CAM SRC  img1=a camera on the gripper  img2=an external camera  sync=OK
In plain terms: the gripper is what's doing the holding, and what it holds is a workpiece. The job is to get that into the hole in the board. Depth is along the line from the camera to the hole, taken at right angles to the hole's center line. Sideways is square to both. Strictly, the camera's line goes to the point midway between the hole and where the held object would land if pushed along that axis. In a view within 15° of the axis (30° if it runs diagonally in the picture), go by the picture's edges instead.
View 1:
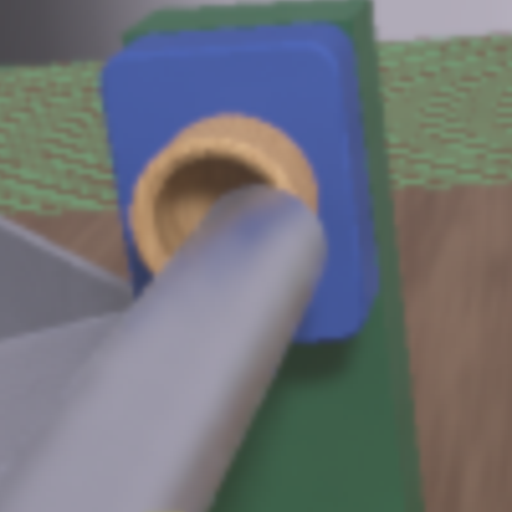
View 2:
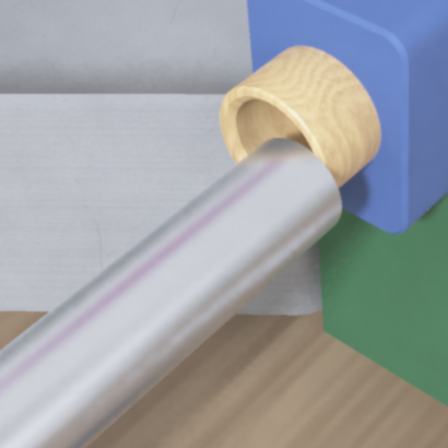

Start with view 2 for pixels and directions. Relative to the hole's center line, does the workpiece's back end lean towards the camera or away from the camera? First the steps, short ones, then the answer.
If it were straight, the workpiece would be seen about 57° from end-on
It's seen about 54° from end-on
Its back end leans 57 - 54 = 3° towards the camera, so its tip points away from the camera
Answer: towards
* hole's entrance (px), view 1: (216, 224)
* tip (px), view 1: (262, 249)
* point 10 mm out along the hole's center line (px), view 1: (201, 243)
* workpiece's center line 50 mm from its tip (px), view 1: (197, 351)
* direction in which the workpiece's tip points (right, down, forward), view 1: [0.03, -0.37, 0.93]
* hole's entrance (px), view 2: (271, 150)
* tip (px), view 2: (298, 184)
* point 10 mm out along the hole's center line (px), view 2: (231, 182)
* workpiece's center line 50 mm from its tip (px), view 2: (83, 364)
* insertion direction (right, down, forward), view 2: [0.65, -0.50, 0.57]
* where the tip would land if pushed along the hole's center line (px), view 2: (300, 182)
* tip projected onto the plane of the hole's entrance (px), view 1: (263, 248)

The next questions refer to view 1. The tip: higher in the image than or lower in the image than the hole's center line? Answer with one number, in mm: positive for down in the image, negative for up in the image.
3.4
